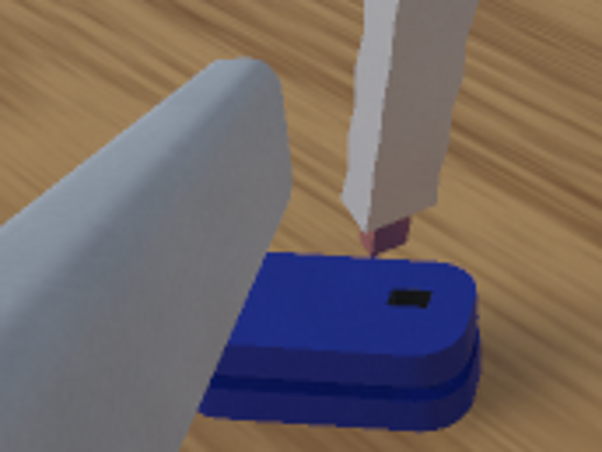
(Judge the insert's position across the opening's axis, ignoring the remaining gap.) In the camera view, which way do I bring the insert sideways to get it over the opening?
To the right

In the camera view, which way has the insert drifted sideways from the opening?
To the left

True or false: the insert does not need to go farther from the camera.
False

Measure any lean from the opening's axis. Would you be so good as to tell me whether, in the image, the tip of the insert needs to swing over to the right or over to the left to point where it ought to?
It needs to swing 9.7° over to the right.

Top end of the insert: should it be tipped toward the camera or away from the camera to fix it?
away

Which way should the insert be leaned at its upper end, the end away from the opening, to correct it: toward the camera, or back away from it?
Back away from it

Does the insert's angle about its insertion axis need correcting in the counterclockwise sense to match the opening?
No.

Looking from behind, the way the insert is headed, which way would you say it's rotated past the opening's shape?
Counterclockwise.
